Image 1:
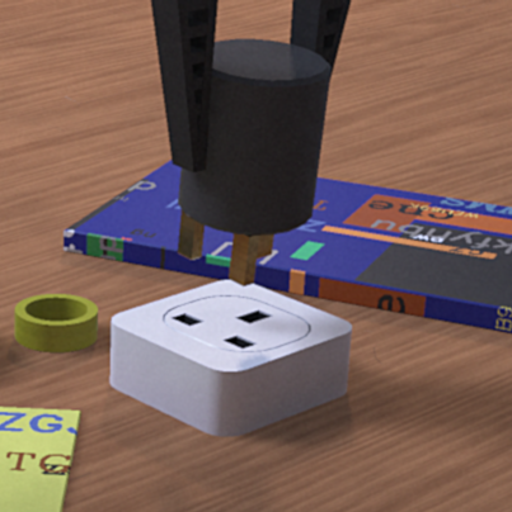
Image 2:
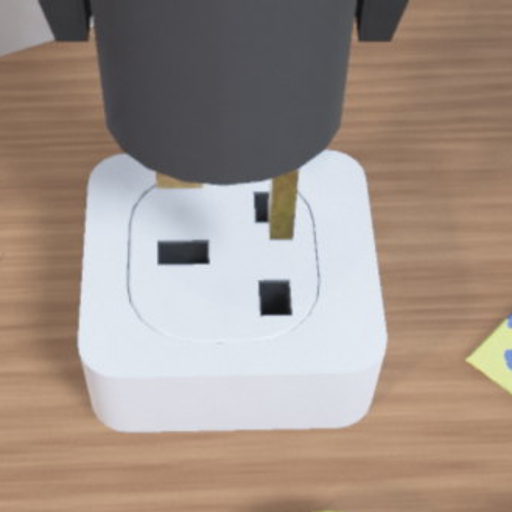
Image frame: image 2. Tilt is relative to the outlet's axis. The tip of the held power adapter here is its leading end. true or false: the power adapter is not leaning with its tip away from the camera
true
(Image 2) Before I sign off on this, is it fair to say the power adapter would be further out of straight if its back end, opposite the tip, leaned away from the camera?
Yes
